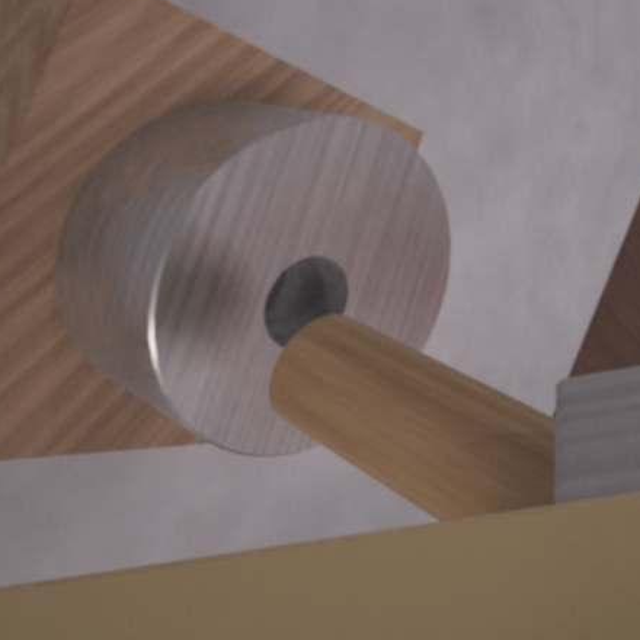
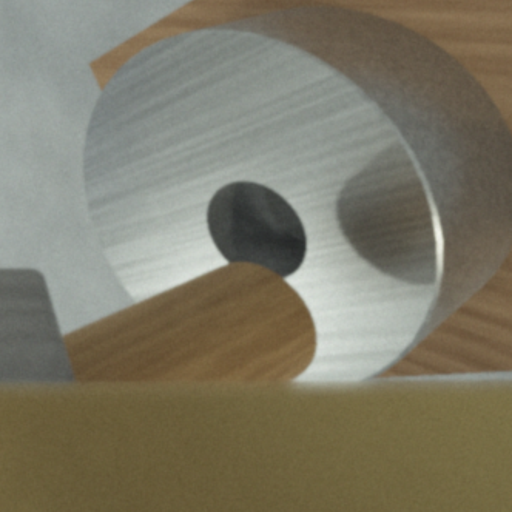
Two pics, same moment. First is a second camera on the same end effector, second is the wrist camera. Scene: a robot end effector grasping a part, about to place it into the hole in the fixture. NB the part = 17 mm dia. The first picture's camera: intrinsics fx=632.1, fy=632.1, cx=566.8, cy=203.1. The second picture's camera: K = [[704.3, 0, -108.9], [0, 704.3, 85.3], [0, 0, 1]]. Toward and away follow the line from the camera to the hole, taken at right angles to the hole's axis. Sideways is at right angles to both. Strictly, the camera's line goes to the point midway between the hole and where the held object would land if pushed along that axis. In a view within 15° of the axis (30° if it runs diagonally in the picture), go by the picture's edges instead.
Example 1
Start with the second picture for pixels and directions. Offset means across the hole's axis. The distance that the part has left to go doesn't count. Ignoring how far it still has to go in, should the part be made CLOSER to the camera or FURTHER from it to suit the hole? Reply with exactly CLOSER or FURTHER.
FURTHER
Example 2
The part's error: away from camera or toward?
Toward the camera.
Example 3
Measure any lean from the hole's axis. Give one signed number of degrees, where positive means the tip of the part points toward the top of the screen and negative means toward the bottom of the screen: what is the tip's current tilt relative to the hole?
-2.7
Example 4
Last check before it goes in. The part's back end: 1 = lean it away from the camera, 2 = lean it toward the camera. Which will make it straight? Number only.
1
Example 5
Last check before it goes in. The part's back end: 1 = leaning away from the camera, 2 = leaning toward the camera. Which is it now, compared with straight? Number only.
2
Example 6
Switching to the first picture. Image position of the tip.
[319, 367]
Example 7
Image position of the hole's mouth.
[308, 302]
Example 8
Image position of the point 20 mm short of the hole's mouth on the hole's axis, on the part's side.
[385, 333]
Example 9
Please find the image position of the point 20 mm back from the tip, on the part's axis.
[417, 423]
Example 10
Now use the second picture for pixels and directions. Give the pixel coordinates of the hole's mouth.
[253, 230]
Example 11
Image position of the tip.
[254, 321]
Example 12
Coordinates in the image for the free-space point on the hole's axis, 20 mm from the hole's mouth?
[182, 268]
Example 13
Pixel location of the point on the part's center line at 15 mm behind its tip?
[196, 353]
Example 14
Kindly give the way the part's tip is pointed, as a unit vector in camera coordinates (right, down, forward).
[0.81, -0.09, 0.58]
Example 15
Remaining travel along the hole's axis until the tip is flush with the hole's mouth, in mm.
18.3 mm
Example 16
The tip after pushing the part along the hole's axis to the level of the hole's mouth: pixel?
[317, 279]
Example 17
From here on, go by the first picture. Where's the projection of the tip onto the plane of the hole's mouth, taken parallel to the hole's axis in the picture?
[249, 334]
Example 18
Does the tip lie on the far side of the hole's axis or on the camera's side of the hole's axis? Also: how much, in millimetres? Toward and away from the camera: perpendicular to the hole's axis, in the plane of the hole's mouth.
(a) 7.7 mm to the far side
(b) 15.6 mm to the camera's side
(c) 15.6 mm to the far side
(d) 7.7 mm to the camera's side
d
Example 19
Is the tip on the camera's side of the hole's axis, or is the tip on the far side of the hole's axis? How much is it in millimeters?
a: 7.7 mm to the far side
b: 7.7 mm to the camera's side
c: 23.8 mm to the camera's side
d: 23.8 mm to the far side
b
